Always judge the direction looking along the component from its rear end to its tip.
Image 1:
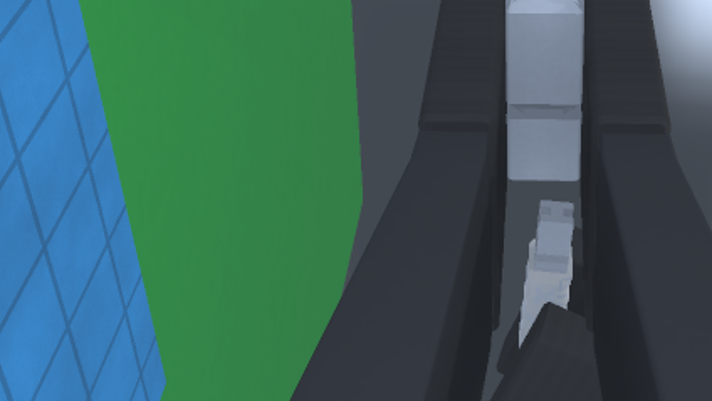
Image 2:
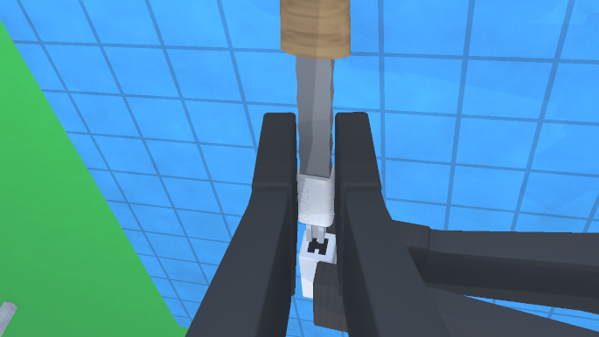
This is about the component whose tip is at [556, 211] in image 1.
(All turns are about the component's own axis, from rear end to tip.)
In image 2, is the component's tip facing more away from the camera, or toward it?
away
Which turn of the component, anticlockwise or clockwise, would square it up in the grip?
anticlockwise
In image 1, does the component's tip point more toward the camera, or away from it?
toward
